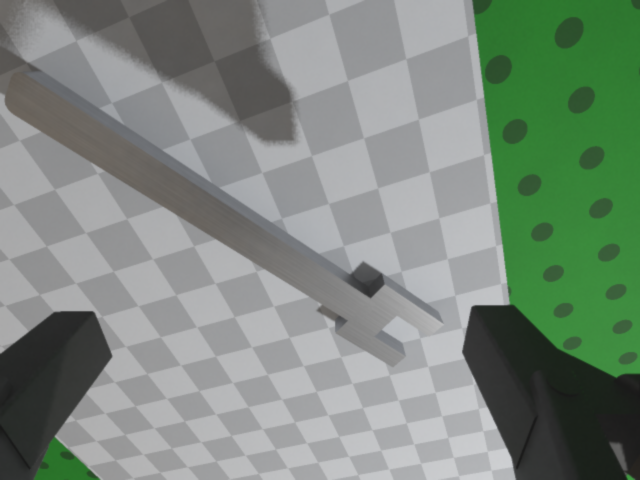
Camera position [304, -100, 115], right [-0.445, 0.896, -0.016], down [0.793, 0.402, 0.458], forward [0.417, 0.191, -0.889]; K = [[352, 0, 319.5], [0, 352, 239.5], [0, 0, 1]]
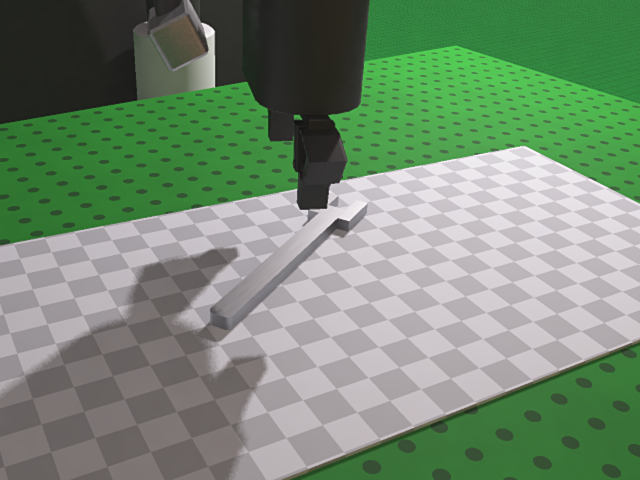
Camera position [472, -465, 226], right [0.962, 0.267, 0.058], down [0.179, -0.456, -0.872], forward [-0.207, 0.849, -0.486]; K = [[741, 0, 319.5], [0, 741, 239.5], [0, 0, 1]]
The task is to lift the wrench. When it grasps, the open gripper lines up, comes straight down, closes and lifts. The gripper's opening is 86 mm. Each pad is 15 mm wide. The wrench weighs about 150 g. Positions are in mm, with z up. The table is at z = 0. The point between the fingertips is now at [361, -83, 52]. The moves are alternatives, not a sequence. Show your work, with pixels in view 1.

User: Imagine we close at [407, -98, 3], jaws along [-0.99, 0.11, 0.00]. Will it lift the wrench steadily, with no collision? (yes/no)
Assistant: Open fingertips: [175, 377] and [265, 235]
Their height above the table: 3 mm
Way in: a finger hits the wrench at [287, 243].
Answer: no

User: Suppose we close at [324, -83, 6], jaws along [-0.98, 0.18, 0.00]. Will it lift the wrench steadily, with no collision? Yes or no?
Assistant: Open fingertips: [270, 245] and [449, 16]
Their height above the table: 6 mm
Way in: a finger hits the wrench at [251, 237].
Answer: No

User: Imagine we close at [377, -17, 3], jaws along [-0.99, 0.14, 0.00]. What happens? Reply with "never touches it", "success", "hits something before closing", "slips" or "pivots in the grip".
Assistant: Open fingertips: [362, 393] and [505, 261]
Their height above the table: 3 mm
Way in: clear.
The fingers overlap it by 4 mm from their tips.
Width at the pads: 28 mm
Once gripped, the pads press on it head-on.
Weight: about 150 g
Center of mass: [268, 246], 71 mm horizontally from the middle of where it's gripped
The pads can hold that.
Answer: success
